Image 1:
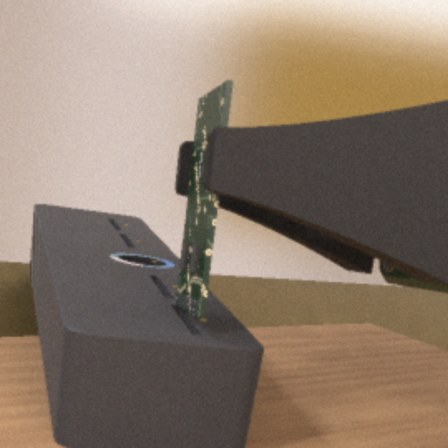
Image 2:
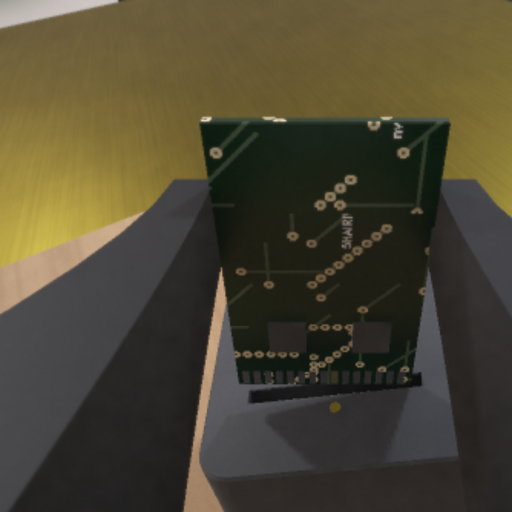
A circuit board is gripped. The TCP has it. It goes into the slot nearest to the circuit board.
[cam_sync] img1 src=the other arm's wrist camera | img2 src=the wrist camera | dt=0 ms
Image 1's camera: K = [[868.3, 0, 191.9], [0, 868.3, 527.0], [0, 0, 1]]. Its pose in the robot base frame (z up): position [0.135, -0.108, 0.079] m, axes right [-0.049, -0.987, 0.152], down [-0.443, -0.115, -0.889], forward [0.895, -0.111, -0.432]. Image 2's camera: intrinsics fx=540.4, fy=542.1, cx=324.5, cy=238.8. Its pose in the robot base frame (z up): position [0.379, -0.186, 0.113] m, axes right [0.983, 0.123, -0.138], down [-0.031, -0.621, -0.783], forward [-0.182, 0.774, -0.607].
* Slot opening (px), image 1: (186, 319)
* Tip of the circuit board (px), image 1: (188, 311)
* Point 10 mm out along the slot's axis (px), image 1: (192, 280)
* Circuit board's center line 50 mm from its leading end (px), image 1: (213, 99)
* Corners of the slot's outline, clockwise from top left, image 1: (170, 303), (180, 305), (204, 336), (193, 334)
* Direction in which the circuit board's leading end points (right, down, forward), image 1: [-0.12, 0.94, 0.31]
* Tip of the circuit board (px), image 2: (324, 381)
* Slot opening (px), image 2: (334, 388)
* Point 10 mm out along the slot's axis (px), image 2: (327, 353)
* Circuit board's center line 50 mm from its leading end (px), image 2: (324, 134)
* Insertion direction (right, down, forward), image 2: [0.14, 0.78, 0.61]
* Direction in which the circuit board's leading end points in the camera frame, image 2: [0.00, 0.79, 0.61]
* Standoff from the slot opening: 2.3 mm
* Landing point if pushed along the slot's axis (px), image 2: (326, 389)
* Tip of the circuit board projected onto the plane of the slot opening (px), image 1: (187, 320)
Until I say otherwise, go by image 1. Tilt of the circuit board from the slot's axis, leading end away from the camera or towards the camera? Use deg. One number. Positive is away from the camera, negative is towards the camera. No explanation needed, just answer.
-8
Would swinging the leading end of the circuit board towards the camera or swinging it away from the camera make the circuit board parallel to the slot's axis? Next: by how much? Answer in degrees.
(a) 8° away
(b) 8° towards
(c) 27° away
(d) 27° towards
a
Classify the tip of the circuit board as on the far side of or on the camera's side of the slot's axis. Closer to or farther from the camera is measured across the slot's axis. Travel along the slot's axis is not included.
Camera's side
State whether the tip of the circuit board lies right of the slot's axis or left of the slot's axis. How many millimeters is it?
Right, 0.4 mm
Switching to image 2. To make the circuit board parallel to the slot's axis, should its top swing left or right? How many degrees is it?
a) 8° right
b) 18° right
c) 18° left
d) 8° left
d
